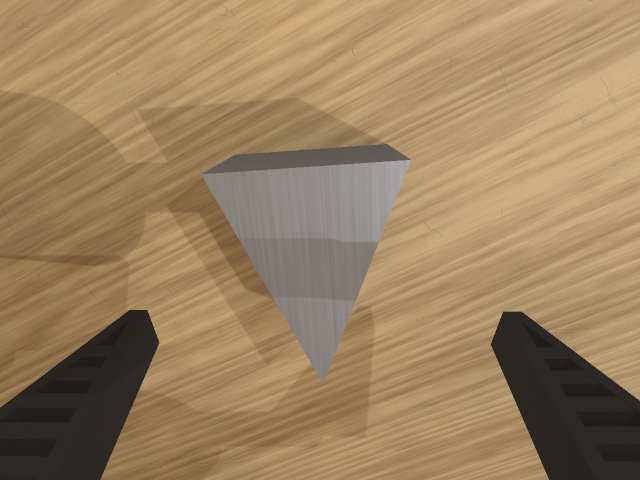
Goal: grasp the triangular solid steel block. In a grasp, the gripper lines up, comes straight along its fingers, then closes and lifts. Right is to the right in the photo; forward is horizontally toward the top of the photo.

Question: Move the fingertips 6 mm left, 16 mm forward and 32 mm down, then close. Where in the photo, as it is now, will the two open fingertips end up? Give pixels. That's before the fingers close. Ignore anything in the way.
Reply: (170, 232) and (444, 232)

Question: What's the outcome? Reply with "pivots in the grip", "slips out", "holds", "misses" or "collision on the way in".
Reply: holds
